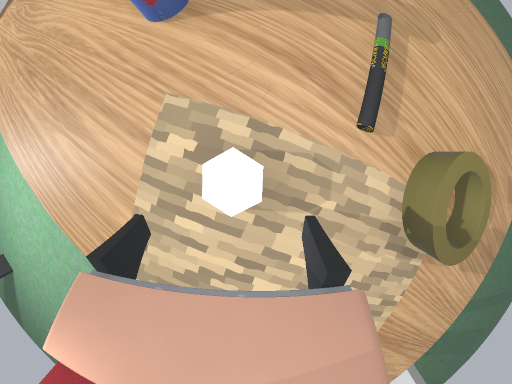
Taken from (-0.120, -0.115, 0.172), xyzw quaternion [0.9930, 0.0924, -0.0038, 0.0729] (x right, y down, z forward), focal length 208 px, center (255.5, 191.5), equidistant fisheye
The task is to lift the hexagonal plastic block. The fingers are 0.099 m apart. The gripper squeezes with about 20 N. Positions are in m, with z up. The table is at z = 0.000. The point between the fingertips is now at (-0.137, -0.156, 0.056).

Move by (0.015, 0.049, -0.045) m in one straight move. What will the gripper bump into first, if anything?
Nothing

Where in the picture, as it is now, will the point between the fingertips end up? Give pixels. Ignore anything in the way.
(260, 152)

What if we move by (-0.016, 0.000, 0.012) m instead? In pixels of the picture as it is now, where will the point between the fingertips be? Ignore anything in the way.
(187, 227)

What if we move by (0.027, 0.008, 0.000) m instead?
(266, 221)

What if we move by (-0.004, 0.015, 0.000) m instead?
(217, 201)

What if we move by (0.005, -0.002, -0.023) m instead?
(232, 220)
